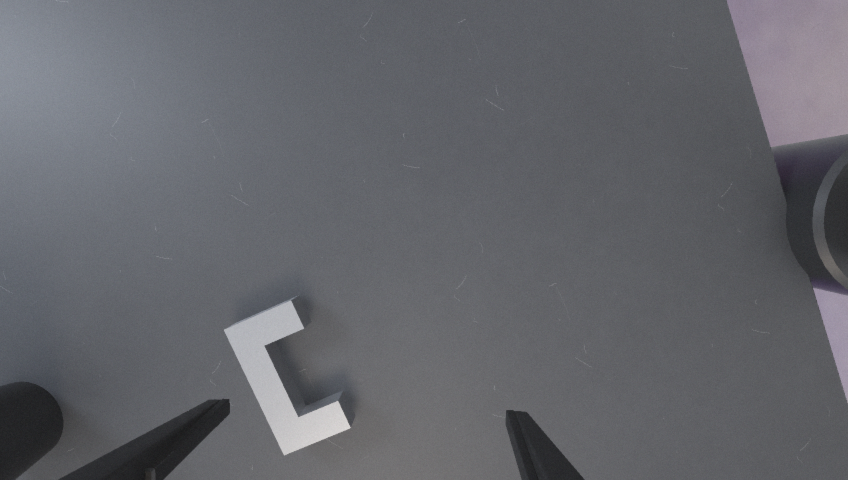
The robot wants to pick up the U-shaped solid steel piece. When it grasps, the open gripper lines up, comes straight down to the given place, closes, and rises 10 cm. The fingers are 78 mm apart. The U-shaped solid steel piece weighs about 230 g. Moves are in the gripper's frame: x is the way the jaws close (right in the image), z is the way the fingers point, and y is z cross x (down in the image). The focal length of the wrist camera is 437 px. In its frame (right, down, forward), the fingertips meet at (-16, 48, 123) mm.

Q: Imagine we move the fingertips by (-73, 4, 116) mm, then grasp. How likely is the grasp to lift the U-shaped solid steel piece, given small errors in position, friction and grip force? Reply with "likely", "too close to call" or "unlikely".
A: unlikely

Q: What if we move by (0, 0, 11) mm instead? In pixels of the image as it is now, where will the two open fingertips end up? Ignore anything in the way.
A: (247, 389) and (500, 399)

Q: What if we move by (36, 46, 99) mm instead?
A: (391, 405) and (543, 411)
